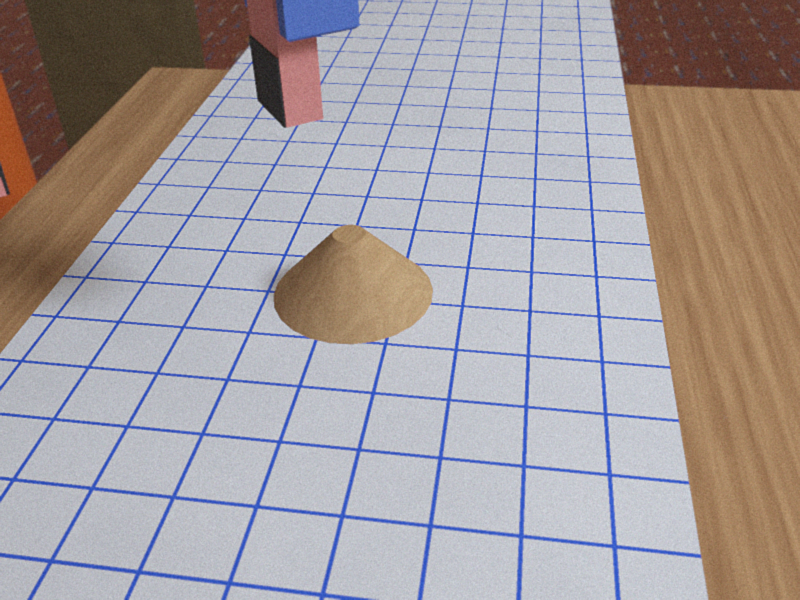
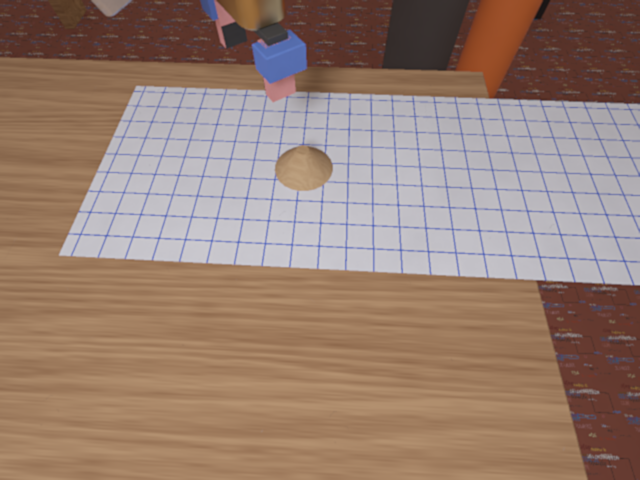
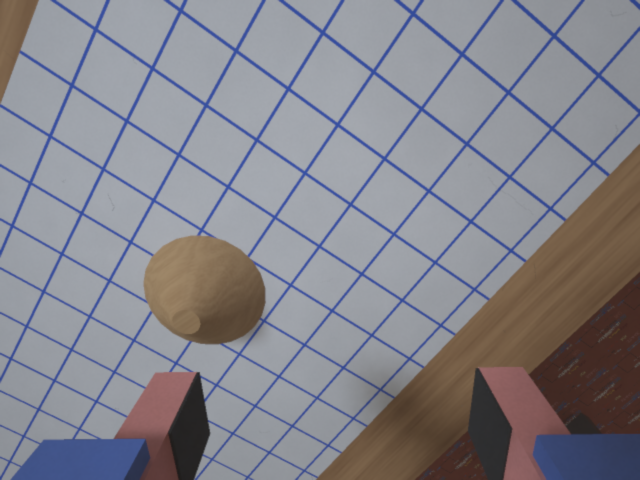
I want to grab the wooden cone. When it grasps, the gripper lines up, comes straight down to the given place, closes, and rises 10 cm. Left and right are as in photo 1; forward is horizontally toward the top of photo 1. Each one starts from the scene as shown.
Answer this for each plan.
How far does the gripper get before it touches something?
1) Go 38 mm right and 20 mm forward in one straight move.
All the way
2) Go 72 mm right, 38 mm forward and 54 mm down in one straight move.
All the way
